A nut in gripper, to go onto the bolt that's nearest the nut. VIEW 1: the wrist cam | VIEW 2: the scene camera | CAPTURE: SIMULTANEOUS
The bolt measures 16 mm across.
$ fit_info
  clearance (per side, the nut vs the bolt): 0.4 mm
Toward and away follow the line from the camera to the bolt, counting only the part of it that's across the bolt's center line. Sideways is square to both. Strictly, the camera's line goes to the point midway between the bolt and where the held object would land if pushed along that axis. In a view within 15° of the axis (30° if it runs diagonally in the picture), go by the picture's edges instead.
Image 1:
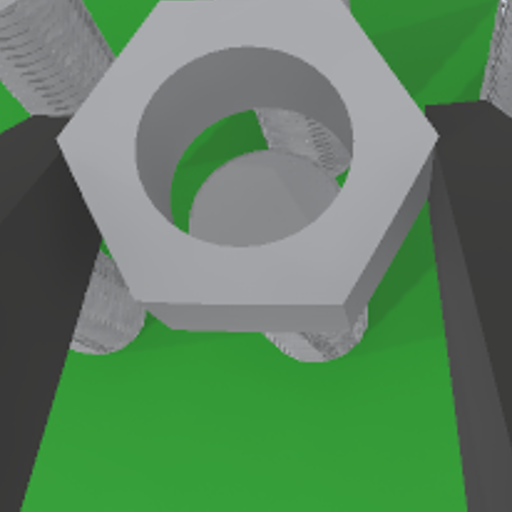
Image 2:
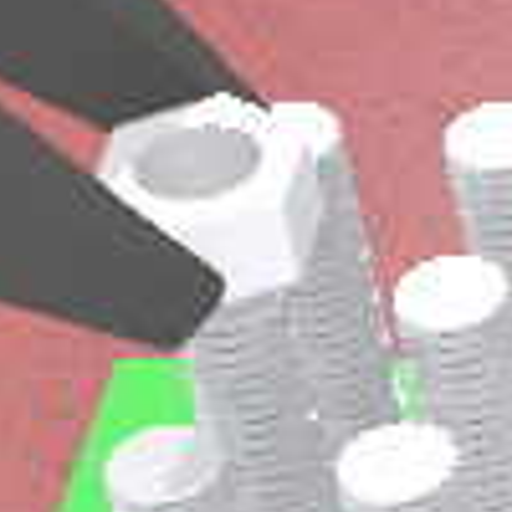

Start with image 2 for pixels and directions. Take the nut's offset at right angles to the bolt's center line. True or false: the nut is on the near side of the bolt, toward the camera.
True
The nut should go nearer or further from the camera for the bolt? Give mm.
Further, 0.8 mm.
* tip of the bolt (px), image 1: (267, 222)
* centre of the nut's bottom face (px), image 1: (264, 193)
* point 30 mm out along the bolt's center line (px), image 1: (217, 119)
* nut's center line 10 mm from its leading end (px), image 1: (249, 158)
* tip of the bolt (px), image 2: (225, 291)
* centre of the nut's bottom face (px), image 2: (216, 245)
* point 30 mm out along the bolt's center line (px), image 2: (178, 109)
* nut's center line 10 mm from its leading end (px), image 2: (202, 184)
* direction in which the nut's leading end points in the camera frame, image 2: [0.04, 0.76, 0.65]
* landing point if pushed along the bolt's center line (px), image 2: (229, 294)
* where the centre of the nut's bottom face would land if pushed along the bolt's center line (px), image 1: (274, 215)
